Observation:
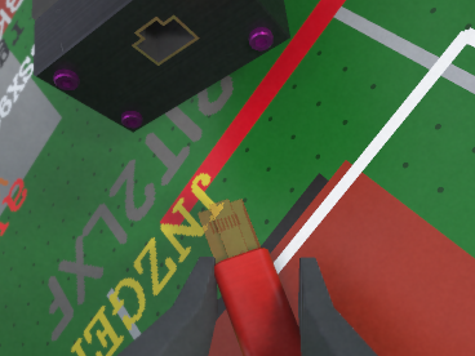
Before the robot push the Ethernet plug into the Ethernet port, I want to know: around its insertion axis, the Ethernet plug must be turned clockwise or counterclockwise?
Counterclockwise
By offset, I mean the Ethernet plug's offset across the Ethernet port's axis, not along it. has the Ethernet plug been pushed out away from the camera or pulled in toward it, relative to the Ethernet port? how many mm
pushed out away from the camera, 18 mm
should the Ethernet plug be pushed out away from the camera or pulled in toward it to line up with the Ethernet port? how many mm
pulled in toward the camera, 18 mm
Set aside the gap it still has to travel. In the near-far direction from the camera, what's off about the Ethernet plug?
It's too far from the camera.
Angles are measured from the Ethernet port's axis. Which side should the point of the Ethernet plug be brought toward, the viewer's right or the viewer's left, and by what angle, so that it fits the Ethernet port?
The viewer's right, 13°
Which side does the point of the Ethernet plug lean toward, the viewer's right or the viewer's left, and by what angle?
The viewer's left, 13°
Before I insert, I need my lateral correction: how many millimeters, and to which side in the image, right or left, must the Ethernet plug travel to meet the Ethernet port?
10 mm, left
